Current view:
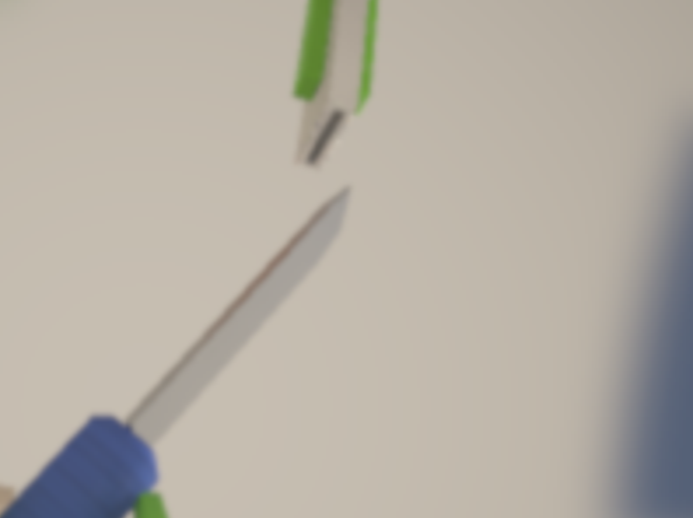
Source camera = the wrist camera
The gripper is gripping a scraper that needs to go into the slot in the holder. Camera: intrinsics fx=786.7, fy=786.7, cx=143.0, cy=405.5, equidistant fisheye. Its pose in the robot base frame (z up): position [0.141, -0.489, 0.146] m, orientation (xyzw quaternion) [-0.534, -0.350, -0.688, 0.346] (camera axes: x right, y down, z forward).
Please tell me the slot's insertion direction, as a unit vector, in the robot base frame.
[-0.71, 0.68, 0.16]
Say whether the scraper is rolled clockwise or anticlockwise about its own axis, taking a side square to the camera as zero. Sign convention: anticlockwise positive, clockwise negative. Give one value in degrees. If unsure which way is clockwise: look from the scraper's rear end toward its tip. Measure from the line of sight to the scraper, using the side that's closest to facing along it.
16
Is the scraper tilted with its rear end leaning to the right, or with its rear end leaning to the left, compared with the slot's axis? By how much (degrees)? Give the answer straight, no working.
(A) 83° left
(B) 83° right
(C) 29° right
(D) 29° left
D
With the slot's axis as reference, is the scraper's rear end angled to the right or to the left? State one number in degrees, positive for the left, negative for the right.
29
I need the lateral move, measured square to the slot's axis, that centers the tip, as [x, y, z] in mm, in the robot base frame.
[1.5, 2.8, -5.2]
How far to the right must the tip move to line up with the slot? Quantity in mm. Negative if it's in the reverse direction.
-6.0
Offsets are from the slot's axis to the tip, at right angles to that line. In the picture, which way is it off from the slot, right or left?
right
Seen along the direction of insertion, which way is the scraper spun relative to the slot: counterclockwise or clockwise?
It's spun counterclockwise.
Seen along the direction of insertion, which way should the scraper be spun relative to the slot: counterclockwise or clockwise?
It should be spun clockwise.
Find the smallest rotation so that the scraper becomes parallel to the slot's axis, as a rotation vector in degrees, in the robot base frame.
[-20, -20, -6]
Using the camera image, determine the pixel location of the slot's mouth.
[324, 138]
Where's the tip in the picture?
[344, 209]
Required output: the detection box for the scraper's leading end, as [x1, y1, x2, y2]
[337, 185, 351, 230]
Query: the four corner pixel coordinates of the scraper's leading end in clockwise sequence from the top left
[347, 185], [351, 188], [340, 230], [337, 228]
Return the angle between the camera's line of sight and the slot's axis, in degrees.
53°
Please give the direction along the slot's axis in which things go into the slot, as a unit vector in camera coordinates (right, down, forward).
[0.22, -0.94, 0.26]
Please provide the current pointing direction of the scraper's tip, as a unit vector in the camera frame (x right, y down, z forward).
[0.66, -0.72, 0.19]
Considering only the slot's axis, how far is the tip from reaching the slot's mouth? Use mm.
17.4 mm
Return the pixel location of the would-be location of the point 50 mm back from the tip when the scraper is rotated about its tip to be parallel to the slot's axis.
[307, 452]
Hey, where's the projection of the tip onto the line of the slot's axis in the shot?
[314, 207]
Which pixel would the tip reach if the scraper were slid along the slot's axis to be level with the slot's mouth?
[352, 139]
